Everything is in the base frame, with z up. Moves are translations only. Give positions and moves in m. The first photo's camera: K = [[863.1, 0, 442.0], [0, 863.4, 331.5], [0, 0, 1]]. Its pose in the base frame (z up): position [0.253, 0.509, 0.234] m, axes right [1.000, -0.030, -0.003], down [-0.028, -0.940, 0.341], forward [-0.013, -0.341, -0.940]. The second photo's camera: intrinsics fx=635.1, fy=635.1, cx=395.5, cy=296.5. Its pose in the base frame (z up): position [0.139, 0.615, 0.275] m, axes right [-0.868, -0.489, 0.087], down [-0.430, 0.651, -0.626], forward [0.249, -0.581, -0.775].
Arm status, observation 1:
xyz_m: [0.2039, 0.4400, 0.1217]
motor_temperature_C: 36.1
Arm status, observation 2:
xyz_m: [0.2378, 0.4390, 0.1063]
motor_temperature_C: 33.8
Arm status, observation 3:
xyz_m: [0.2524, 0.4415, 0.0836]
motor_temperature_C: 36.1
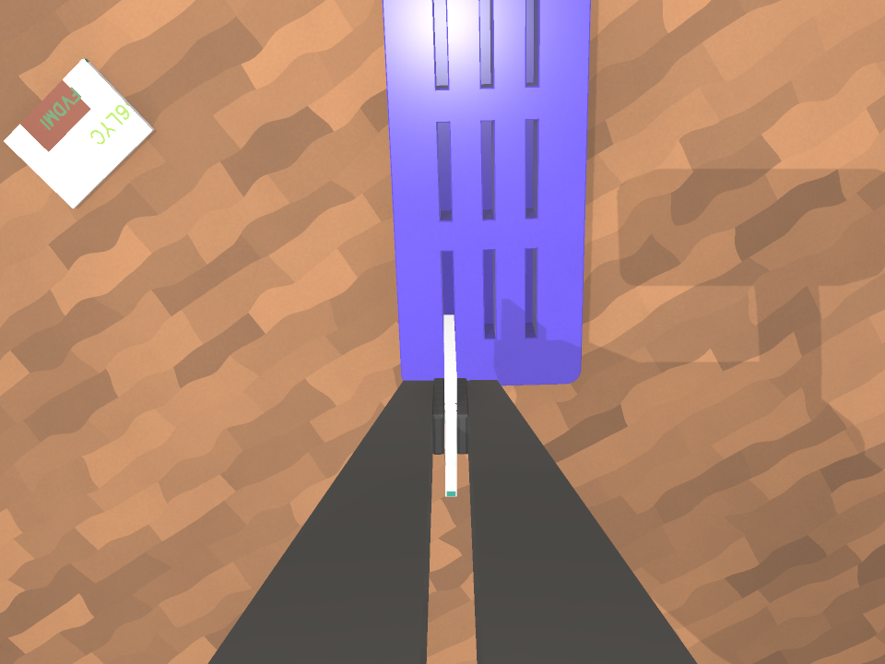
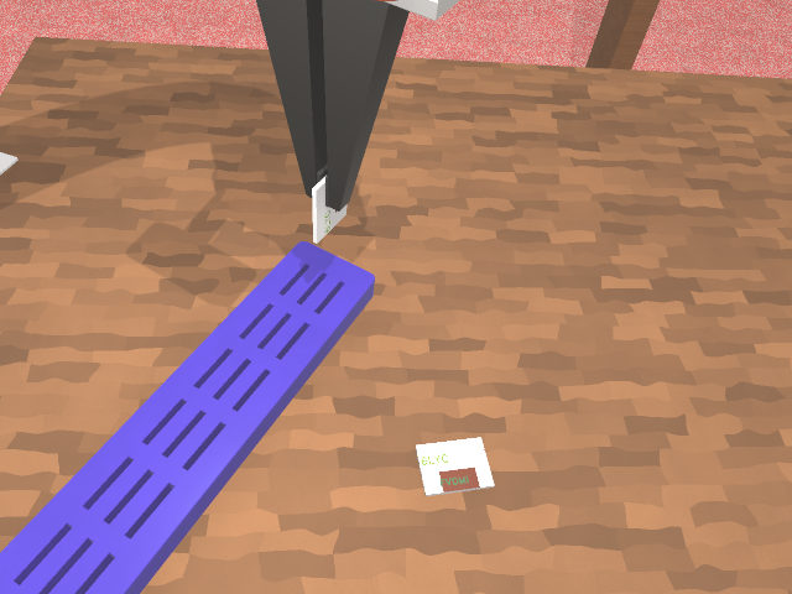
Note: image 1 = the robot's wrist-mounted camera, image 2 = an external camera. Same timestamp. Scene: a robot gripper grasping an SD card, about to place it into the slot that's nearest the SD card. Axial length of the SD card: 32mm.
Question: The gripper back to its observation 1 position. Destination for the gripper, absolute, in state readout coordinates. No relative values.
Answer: [0.2039, 0.4400, 0.1217]
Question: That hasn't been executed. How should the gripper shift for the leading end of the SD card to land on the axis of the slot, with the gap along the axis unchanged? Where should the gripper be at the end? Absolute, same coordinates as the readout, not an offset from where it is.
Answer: [0.2524, 0.4411, 0.0836]
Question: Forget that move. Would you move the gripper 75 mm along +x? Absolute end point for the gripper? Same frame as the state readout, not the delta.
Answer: [0.3274, 0.4415, 0.0836]
